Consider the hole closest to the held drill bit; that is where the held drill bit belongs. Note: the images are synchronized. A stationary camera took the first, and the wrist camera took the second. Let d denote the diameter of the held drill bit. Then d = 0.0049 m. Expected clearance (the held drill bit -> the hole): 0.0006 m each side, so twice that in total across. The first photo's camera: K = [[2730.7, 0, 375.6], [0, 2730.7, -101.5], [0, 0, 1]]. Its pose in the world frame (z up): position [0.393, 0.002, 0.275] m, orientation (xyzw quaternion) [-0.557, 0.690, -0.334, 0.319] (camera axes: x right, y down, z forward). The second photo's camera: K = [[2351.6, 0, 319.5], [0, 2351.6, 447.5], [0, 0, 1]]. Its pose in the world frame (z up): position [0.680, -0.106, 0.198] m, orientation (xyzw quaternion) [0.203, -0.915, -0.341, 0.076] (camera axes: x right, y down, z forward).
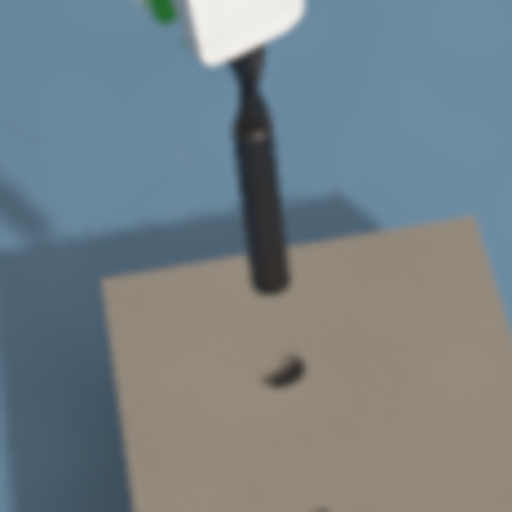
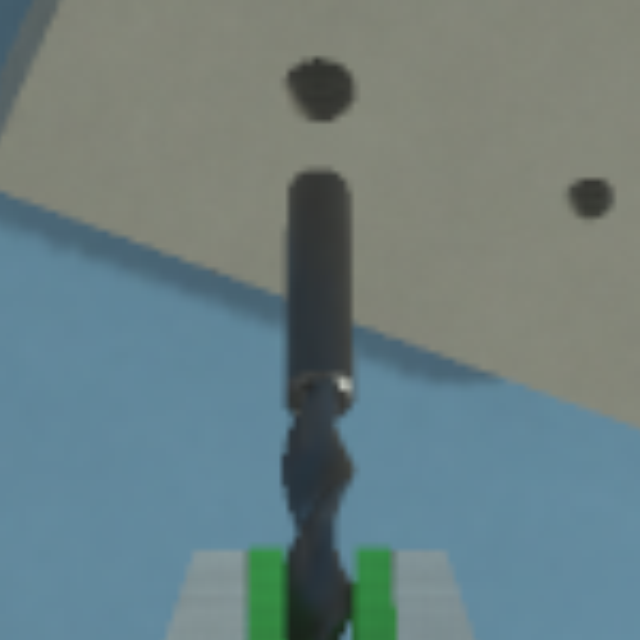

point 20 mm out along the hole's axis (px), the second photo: (318, 235)
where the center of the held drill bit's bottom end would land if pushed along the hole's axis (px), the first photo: (281, 370)
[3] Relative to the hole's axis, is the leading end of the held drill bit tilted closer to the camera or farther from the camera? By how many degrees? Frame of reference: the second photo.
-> 0 degrees
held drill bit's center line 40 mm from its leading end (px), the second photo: (319, 550)
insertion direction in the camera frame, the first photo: [0.07, 0.82, 0.57]
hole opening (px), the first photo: (281, 370)
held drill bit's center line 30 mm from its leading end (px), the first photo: (248, 91)
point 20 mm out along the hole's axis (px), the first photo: (266, 249)
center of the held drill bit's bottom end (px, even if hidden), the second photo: (318, 191)
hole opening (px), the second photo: (318, 90)
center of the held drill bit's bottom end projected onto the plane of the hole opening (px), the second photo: (318, 90)
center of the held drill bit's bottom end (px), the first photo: (271, 284)
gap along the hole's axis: 14.3 mm
